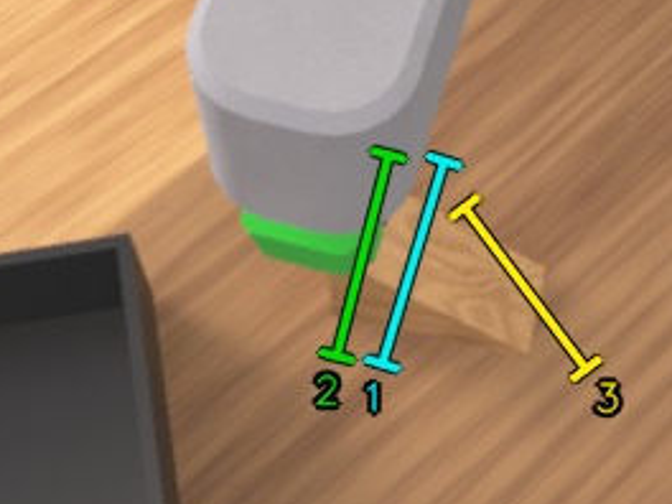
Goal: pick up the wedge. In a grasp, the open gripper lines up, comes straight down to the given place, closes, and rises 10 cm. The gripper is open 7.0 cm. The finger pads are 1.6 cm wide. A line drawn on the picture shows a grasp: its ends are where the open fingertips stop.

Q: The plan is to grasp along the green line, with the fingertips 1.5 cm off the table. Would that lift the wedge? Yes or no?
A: Yes
